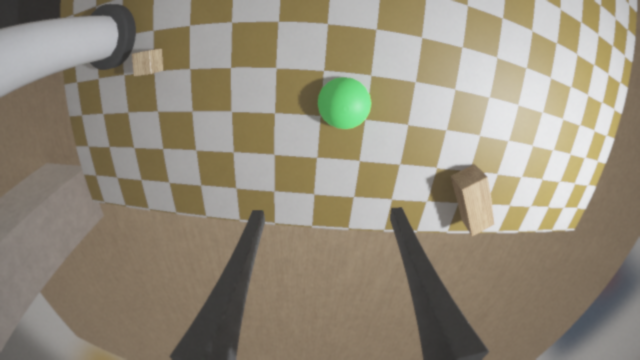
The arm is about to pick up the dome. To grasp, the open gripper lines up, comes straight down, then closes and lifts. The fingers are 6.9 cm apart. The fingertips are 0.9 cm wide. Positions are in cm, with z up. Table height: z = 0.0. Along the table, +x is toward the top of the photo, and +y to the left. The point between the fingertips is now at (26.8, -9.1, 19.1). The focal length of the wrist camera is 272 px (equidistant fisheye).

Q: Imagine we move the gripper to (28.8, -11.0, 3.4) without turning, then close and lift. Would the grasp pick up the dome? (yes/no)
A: no

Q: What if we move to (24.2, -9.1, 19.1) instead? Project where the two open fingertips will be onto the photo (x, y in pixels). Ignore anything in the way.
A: (269, 250) and (383, 248)

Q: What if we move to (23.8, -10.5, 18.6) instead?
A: (293, 250) and (403, 247)
